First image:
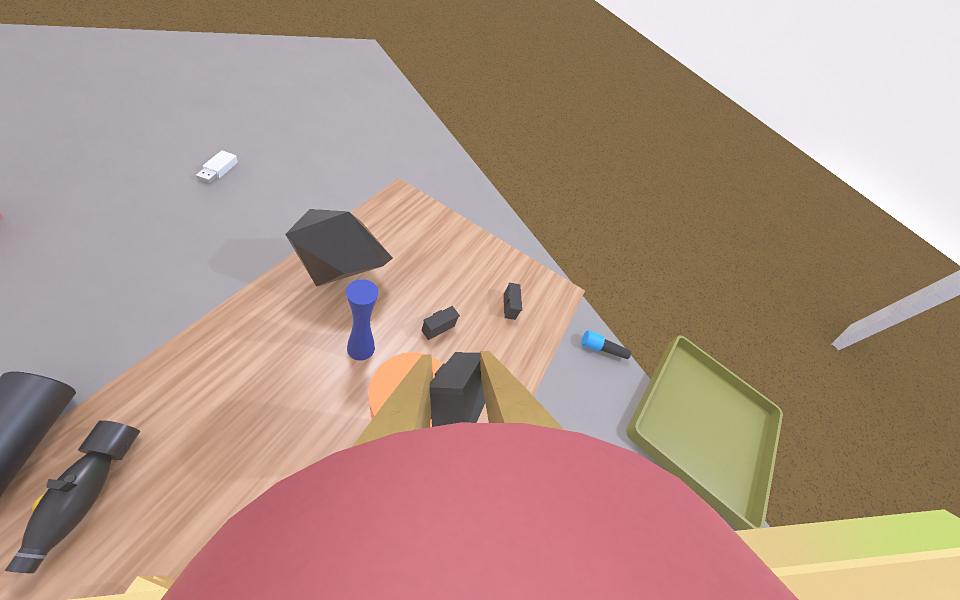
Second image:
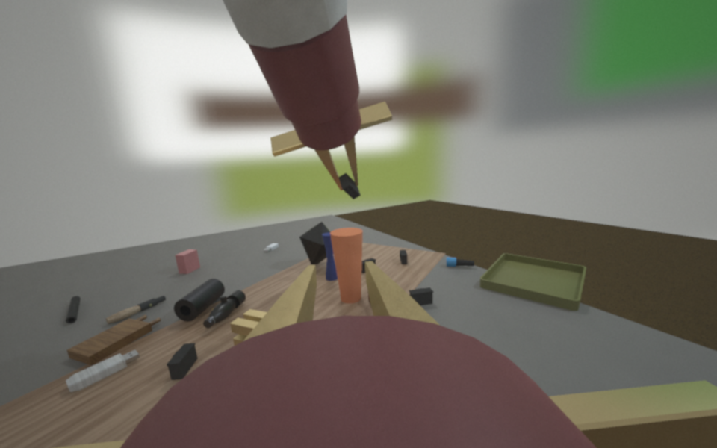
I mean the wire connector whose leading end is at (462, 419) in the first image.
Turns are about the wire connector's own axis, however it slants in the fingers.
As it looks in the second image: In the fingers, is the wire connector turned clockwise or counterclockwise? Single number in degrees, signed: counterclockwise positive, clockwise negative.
18
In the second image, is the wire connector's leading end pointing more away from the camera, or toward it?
toward
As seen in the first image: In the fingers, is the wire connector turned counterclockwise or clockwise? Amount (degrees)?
18 degrees clockwise
